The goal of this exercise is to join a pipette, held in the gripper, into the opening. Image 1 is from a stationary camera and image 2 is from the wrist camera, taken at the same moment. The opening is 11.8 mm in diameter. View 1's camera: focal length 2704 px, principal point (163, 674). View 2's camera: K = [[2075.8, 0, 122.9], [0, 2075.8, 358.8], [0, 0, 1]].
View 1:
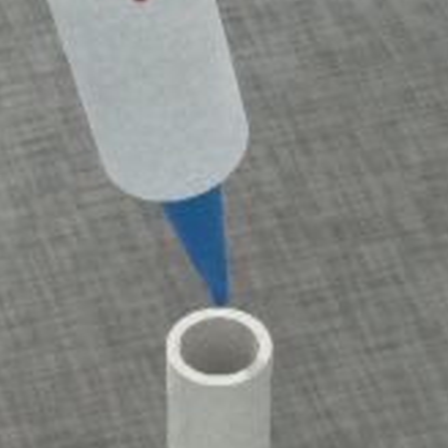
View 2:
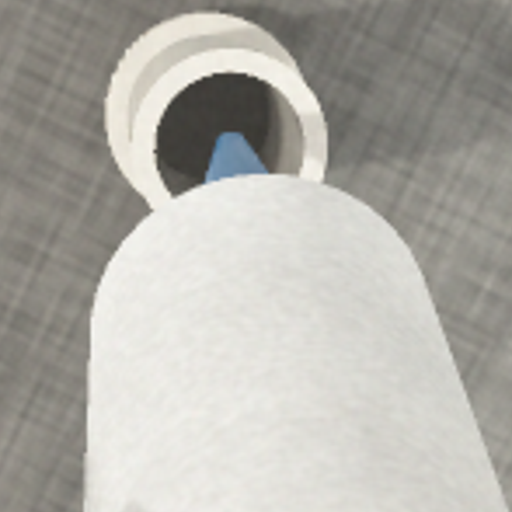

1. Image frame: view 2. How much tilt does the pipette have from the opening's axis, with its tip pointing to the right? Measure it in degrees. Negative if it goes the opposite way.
0
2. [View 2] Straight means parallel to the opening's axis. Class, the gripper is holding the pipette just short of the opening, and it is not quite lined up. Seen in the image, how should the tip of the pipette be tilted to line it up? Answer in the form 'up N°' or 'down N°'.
down 13°
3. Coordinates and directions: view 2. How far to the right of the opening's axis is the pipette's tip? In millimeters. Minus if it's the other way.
-0.4
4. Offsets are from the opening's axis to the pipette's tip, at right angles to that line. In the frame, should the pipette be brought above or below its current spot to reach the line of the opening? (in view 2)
Below
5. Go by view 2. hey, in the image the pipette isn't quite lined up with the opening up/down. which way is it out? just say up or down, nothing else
up
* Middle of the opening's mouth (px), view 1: (218, 346)
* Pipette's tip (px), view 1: (221, 300)
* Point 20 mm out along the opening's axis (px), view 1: (218, 247)
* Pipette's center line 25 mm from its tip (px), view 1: (189, 192)
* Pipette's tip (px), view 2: (231, 146)
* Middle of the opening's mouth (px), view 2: (229, 148)
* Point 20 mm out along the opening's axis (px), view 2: (246, 172)
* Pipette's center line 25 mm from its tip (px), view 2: (250, 267)
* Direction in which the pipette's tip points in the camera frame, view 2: [0.00, -0.40, 0.92]
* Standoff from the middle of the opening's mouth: 8.7 mm
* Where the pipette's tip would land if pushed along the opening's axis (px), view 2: (224, 137)
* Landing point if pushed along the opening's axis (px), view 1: (221, 342)
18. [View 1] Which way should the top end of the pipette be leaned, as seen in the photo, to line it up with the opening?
Right
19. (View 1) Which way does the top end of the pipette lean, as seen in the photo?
Left
